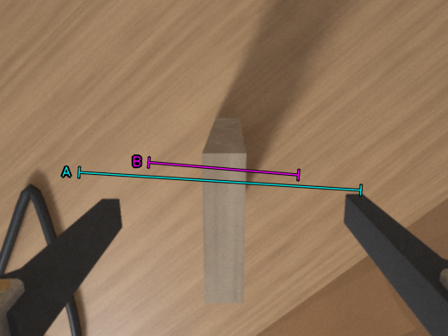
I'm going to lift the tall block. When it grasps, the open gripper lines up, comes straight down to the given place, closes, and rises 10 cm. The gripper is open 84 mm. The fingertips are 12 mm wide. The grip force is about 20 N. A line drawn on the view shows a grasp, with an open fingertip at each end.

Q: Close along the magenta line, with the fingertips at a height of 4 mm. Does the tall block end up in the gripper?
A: Yes
